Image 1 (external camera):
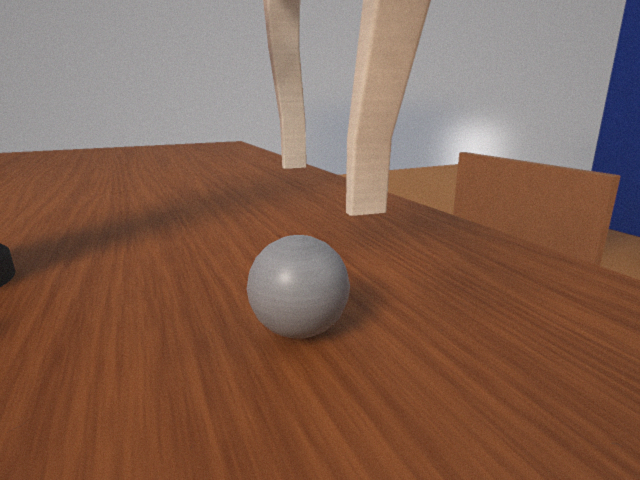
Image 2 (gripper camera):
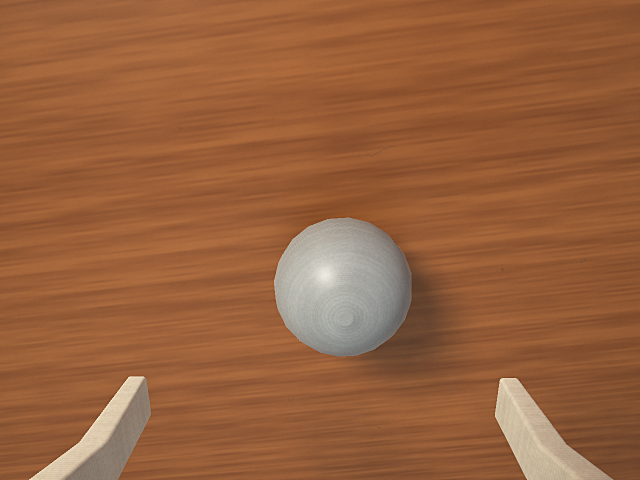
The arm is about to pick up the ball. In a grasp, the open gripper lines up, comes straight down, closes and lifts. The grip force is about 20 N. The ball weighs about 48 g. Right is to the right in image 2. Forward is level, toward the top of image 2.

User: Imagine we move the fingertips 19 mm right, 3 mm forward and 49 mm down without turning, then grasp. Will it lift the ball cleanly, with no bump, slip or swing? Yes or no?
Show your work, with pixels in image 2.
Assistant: Open fingertips: [240, 310] and [505, 310]
Their height above the table: 33 mm
Way in: clear.
The fingers overlap it by 21 mm from their tips.
Width at the pads: 51 mm
Once gripped, the pads press on it about 15° from head-on.
Weight: about 48 g
Center of mass: [342, 286], 7 mm horizontally from the middle of where it's gripped
The pads can hold that.
Answer: Yes

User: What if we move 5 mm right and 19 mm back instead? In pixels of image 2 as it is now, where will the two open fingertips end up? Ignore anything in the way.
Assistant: [172, 449] and [506, 451]

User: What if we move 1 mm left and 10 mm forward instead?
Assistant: [140, 367] and [497, 369]

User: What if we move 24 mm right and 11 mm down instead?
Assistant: [235, 375] and [561, 376]

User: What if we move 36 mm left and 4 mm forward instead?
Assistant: [22, 383] and [373, 384]
